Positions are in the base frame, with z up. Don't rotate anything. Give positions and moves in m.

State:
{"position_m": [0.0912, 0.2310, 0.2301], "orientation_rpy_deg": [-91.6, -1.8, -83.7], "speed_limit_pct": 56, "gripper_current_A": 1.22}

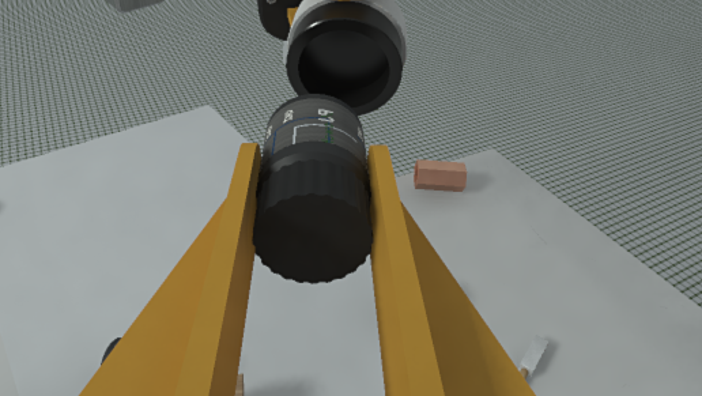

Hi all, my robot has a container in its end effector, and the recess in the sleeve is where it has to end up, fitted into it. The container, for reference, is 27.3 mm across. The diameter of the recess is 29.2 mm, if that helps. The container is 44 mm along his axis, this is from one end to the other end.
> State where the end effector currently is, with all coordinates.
[0.0912, 0.2310, 0.2301]
